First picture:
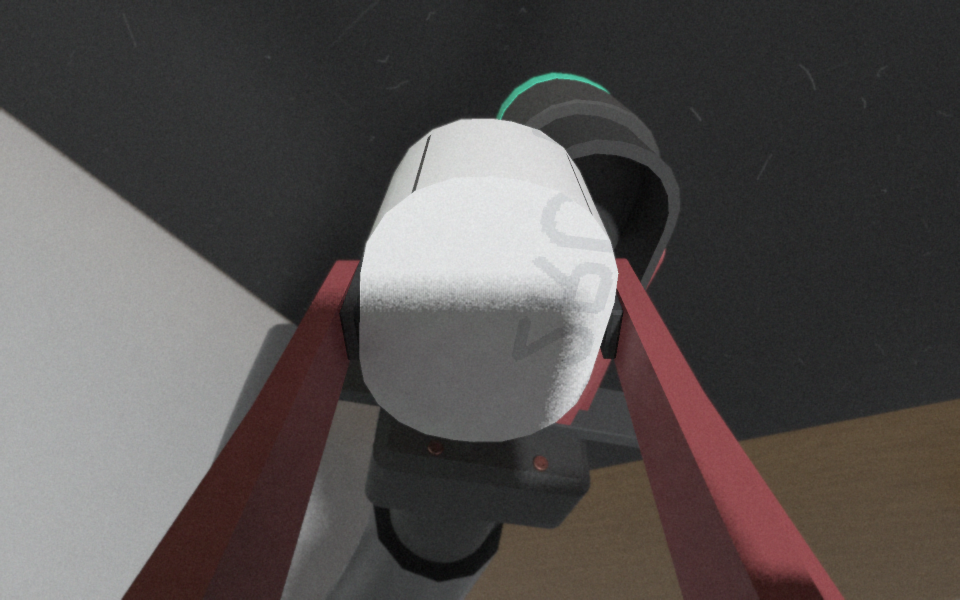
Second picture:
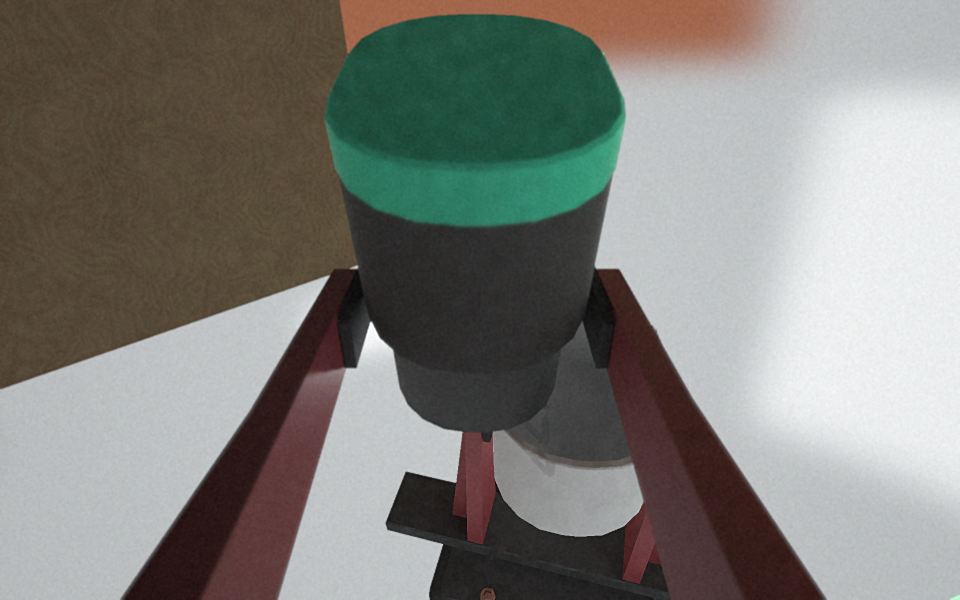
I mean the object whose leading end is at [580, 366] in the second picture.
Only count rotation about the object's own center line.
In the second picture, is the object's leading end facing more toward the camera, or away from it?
Toward
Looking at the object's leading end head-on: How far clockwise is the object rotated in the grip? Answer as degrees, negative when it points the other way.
-8
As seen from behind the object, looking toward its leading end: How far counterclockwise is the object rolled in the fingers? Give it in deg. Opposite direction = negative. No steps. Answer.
-8
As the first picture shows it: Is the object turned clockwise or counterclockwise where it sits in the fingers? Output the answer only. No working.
Clockwise
